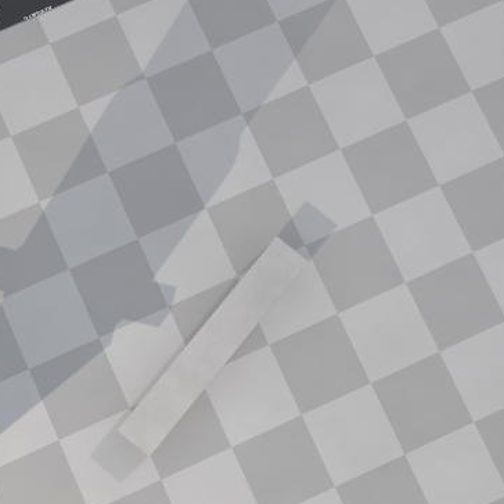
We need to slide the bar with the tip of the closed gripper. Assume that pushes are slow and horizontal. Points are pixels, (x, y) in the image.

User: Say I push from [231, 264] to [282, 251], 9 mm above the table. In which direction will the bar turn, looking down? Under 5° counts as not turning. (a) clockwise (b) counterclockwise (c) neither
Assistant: a
